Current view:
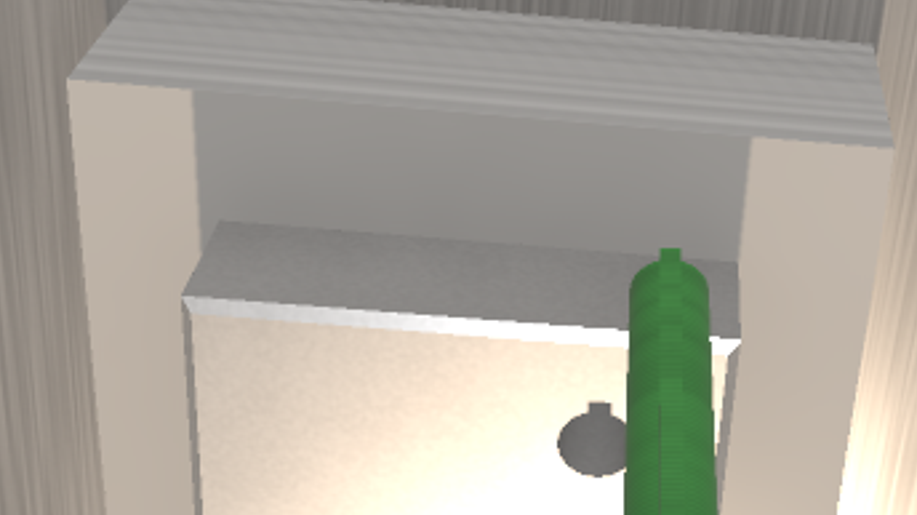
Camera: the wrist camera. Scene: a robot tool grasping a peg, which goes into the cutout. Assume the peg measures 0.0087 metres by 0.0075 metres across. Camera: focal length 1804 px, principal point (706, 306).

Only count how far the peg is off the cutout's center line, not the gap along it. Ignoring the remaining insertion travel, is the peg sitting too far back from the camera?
No.

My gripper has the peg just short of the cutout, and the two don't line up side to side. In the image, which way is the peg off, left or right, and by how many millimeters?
Right, 6.0 mm

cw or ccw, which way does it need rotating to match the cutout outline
cw

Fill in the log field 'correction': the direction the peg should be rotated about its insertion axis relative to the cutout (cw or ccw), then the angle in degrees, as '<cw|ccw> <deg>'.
cw 4

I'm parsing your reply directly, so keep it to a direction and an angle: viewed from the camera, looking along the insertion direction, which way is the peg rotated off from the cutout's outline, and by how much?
counterclockwise 4°

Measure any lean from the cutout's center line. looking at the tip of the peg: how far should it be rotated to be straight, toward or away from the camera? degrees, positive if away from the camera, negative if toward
+4°

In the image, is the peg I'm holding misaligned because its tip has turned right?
No

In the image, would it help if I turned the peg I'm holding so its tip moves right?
Yes

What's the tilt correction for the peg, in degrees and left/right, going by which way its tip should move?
2° right
